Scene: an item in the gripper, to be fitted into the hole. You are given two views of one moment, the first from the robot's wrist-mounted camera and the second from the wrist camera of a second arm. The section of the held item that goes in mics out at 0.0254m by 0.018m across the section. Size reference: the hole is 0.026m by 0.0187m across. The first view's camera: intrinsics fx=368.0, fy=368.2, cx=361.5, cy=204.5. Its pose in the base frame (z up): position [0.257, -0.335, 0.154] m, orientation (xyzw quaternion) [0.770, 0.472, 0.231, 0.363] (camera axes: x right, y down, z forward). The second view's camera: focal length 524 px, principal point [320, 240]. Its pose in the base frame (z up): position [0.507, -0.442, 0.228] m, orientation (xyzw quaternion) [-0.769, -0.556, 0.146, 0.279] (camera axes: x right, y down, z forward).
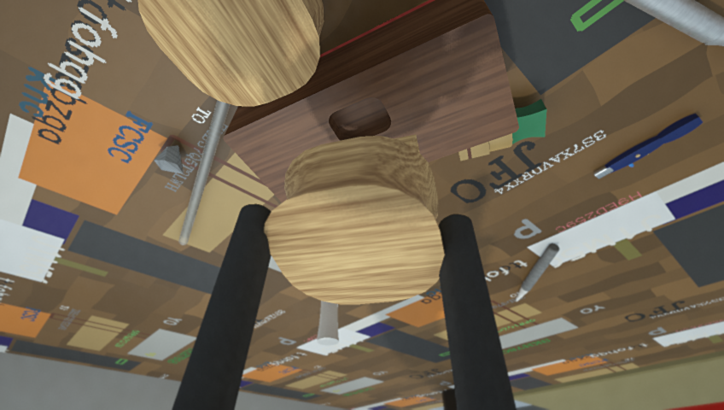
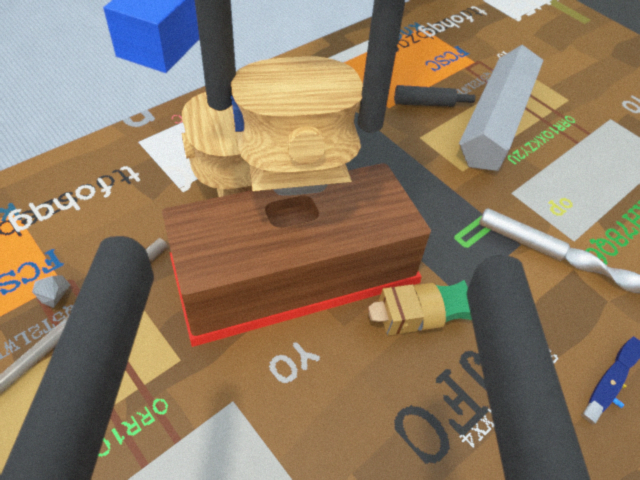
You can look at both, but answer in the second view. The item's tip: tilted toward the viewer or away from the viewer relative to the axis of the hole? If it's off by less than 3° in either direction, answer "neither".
Toward
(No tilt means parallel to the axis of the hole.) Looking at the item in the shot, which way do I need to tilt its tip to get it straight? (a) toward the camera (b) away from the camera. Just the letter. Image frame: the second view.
b
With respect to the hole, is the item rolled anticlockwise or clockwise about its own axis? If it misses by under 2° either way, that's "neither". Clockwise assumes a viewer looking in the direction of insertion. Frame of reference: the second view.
Clockwise
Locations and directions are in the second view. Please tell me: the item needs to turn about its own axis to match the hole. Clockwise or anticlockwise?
Anticlockwise
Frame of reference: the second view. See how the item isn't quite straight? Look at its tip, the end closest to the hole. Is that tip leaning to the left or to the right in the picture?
Right
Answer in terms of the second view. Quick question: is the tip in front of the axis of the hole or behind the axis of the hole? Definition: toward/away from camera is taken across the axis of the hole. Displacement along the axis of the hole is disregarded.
In front
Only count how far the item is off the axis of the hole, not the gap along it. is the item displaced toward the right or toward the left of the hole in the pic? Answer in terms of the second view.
toward the right
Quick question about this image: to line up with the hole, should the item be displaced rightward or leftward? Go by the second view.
It should be displaced leftward.
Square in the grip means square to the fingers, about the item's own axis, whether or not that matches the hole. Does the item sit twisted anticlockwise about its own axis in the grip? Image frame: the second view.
Yes
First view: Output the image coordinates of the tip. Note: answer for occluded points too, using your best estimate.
[366, 162]
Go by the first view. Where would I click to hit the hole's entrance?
[359, 122]
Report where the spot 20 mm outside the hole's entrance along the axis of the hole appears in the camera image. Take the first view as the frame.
[358, 150]
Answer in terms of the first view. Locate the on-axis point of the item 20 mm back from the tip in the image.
[362, 193]
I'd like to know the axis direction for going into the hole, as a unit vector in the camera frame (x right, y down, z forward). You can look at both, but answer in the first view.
[0.03, -0.73, 0.69]
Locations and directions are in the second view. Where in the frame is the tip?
[299, 183]
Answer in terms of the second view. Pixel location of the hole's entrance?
[292, 211]
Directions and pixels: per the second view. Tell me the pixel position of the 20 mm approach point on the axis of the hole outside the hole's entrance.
[292, 181]
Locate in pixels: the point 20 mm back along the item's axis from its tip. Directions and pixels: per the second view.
[298, 146]
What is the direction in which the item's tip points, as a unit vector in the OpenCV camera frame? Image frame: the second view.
[-0.01, 0.73, 0.68]
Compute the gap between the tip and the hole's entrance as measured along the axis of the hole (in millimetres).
23
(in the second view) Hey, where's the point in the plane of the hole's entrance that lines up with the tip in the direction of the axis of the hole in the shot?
[298, 217]
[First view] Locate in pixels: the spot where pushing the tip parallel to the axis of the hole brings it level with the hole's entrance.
[367, 129]
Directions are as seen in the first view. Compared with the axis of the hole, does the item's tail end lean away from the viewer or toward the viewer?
Toward
